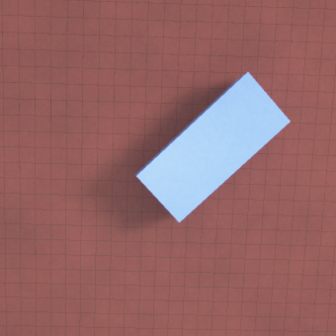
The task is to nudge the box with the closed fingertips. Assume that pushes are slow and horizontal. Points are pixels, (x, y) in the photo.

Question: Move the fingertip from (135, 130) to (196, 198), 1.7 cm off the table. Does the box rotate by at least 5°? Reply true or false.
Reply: true
